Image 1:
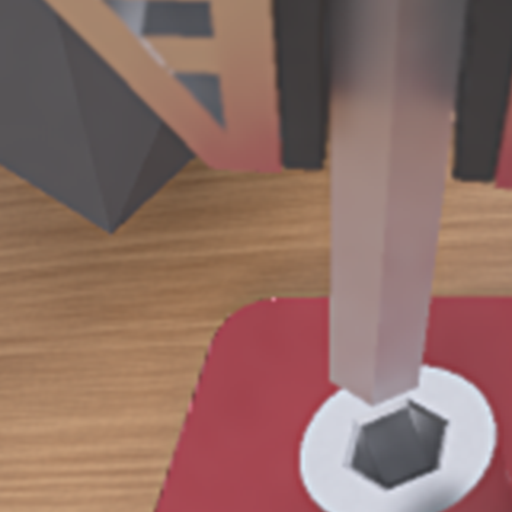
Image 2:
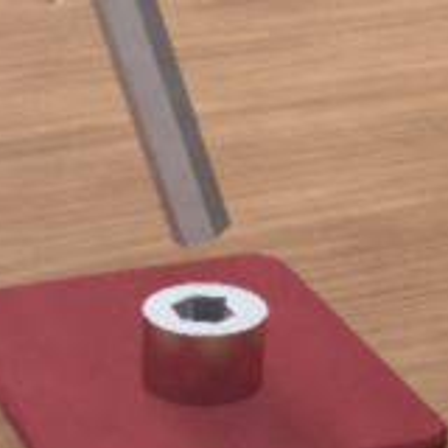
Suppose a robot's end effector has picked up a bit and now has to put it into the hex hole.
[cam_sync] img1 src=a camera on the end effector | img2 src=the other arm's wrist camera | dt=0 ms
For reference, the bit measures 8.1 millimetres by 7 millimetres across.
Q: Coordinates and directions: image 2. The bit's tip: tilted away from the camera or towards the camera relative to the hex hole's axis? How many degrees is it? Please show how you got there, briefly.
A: If it were straight, the bit would be seen about 68° from end-on
It's seen about 73° from end-on
Its top leans 73 - 68 = 5° away from the camera, so its tip points towards the camera
Answer: 5 degrees towards

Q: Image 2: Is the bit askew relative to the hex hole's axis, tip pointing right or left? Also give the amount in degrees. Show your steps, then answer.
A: Tip at (203, 236)
30 mm back along its center line: (131, 23)
If it were straight, that would be at (214, 12)
The difference has a component of 83.2 px left
At about 7.83 px/mm, that's 83.2 / 7.83 = 10.6 mm
Its top leans asin(10.6 / 30) = 21° that way, so its tip points right
Answer: 21 degrees right

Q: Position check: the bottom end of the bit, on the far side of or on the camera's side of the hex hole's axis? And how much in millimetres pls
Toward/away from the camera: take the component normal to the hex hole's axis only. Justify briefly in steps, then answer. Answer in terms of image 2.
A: Image 2: tip at (203, 236), hex hole at (204, 308)
Image 1: tip at (375, 363), hex hole at (396, 443)
Let g be the gap along the axis, d the offset away from image 2's camera, and s the offset to the right in image 2
s ≈ -0.7 mm
In image 2 it looks 9.6 mm out along the axis: 0.91 g + 0.41 d = 9.6
In image 1 it looks 6.5 mm out along the axis: 0.63 g - 0.51 d + 0.59 s = 6.5
Solving: g = 10.7 mm, d = -0.3 mm
Answer: 0.3 mm to the camera's side
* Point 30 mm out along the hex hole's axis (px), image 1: (299, 192)
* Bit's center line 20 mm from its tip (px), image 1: (384, 234)
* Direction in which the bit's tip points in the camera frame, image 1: [0.09, 0.35, 0.93]
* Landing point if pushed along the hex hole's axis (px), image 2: (200, 309)
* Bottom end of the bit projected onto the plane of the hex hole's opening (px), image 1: (405, 443)

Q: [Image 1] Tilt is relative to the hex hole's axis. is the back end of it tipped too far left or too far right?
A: right
